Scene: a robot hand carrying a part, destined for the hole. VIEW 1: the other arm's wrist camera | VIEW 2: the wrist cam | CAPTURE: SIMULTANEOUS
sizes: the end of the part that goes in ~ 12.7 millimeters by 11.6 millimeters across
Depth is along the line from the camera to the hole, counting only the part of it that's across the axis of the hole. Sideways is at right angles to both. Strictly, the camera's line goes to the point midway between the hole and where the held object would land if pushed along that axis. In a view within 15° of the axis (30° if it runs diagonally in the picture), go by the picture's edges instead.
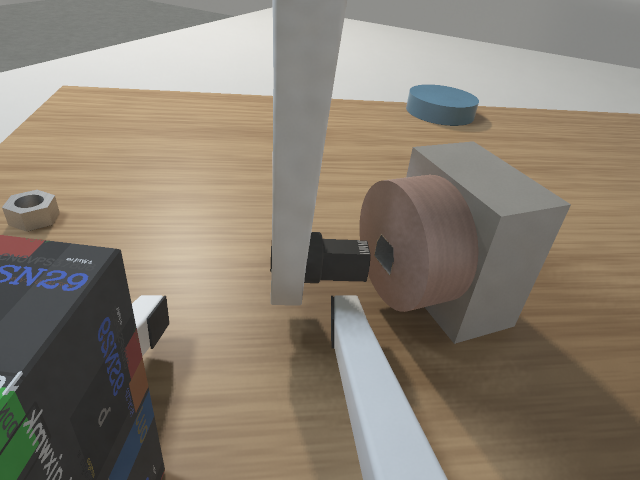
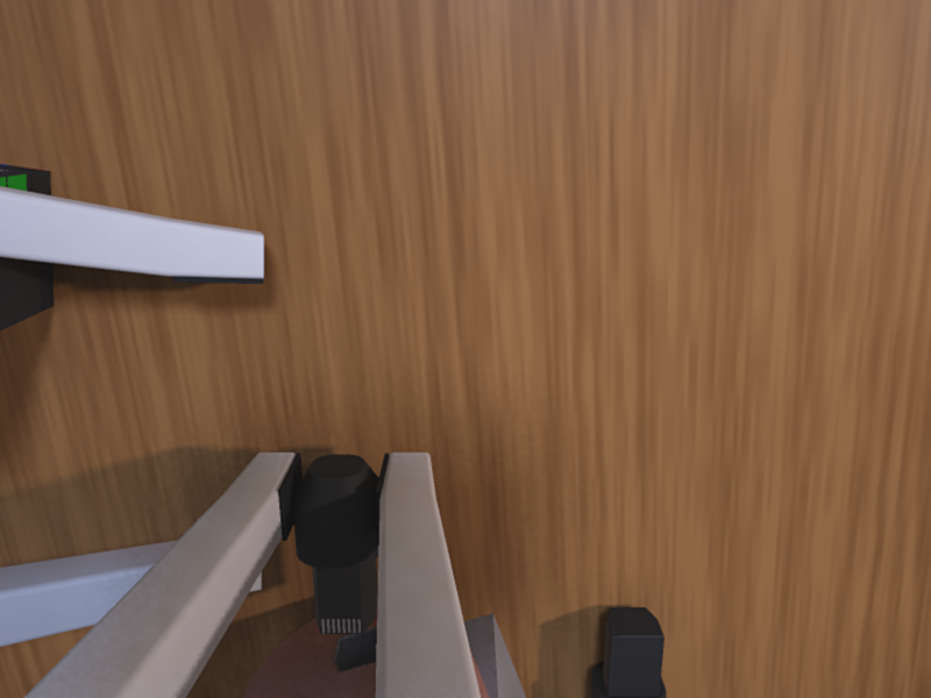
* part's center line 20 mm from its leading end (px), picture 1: [315, 257]
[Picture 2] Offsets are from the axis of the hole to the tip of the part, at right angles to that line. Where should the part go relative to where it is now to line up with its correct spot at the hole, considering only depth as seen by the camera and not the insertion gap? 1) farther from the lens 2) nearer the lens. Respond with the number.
2
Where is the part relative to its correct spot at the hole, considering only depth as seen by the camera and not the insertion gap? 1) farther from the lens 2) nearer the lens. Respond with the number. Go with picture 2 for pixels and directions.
1
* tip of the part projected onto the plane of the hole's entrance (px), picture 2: [359, 646]
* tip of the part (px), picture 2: [346, 617]
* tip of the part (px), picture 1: [366, 259]
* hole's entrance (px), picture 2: [362, 647]
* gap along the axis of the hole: 8 mm
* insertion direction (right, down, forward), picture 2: [0.32, 0.90, 0.29]
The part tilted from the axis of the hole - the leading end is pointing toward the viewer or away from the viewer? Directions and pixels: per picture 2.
away
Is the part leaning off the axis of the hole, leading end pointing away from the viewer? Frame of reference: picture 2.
yes
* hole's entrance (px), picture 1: [384, 253]
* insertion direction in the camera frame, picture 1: [0.92, -0.15, 0.36]
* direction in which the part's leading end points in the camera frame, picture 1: [0.99, 0.04, 0.11]
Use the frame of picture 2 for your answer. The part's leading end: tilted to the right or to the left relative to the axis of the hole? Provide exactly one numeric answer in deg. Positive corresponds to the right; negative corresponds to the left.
-17
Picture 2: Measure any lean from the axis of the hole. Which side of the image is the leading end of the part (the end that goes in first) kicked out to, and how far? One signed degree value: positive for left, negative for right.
17°
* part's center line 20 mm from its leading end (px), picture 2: [341, 537]
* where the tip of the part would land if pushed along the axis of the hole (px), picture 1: [385, 256]
